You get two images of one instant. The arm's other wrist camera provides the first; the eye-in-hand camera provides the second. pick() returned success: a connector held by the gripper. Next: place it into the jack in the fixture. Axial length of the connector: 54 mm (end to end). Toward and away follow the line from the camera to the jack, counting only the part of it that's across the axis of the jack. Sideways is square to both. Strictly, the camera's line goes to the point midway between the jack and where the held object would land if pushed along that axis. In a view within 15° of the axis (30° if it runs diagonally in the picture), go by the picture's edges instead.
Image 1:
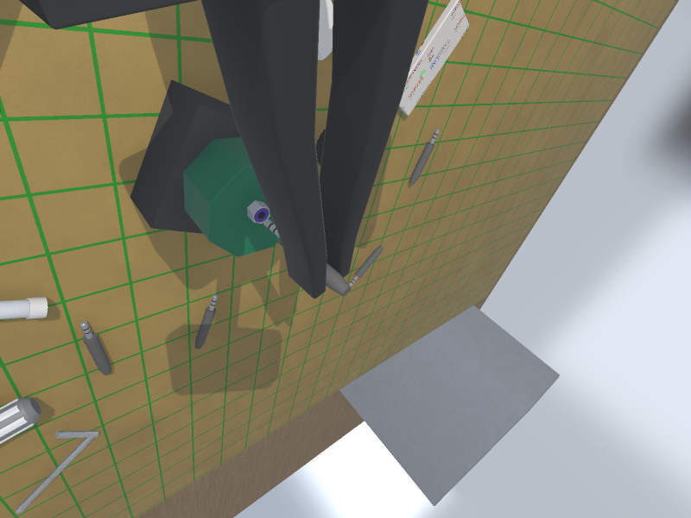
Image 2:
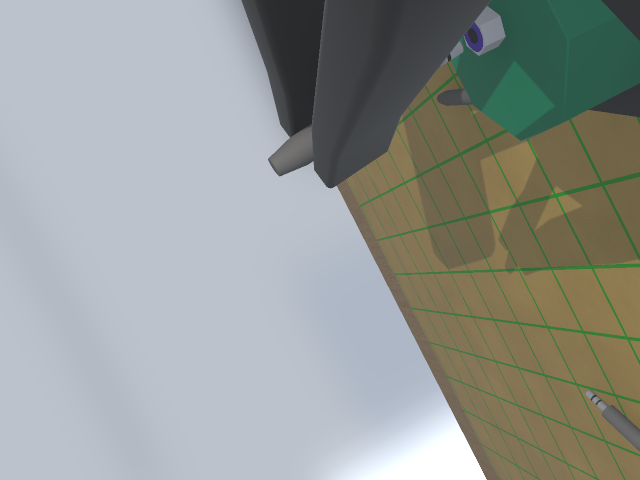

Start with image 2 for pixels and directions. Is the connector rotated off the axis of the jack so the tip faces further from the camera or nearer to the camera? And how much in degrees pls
1 deg nearer

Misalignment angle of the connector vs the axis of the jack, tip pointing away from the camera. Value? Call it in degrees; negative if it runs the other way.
-1

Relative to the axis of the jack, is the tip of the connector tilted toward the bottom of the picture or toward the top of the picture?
up

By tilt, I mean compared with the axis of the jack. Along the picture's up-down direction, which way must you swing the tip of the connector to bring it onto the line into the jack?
Downward
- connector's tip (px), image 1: (265,221)
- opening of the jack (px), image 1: (261,215)
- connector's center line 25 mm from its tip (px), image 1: (300,251)
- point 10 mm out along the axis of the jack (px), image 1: (272,226)
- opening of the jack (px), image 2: (473,35)
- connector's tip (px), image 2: (460,45)
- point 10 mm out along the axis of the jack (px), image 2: (437,52)
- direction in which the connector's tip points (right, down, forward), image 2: [0.82, -0.56, 0.13]
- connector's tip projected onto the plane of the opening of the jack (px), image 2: (471,39)
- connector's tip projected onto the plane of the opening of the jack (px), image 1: (262,217)
